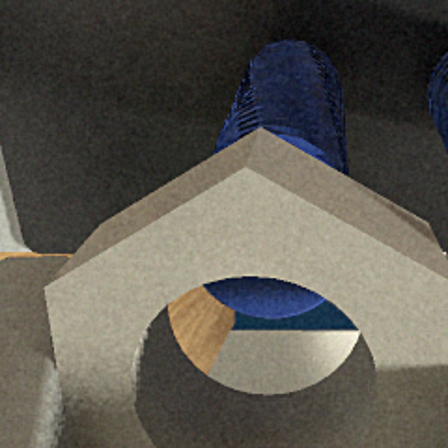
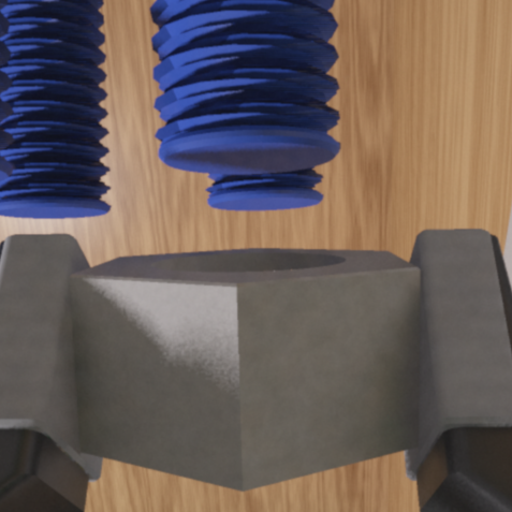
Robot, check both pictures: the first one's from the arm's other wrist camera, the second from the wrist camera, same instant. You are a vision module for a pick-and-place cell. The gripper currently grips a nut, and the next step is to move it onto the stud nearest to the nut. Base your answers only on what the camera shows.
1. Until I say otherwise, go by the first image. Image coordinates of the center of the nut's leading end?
(265, 309)
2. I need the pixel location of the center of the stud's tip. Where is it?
(268, 249)
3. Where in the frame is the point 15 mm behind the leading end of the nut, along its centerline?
(257, 366)
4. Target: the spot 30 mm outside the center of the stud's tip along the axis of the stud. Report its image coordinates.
(249, 379)
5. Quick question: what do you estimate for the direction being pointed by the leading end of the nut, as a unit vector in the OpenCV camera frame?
[0.03, -0.41, 0.91]
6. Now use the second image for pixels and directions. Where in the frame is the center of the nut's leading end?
(249, 261)
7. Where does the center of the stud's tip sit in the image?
(249, 160)
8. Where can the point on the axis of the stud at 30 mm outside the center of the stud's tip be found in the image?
(258, 394)
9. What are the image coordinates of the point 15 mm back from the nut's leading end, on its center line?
(252, 377)
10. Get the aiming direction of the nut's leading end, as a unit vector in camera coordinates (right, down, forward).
[-0.02, -0.99, -0.14]
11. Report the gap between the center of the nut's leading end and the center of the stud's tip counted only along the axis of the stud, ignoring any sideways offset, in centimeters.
1.3
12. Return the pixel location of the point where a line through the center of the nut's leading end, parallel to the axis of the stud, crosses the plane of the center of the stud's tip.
(245, 157)
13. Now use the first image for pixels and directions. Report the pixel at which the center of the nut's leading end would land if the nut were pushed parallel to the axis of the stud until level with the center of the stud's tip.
(272, 261)
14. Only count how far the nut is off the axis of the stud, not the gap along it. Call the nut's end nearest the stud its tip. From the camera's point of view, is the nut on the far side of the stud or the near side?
The far side
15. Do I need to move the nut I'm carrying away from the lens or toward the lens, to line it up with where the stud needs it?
I need to move it toward the lens.
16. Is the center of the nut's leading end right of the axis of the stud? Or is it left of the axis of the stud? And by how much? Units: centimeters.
0.1 cm right
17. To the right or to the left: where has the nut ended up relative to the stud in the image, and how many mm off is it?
To the right, 1 mm
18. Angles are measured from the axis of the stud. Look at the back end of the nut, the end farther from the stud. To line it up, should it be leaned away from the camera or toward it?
Away
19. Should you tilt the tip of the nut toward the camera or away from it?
toward
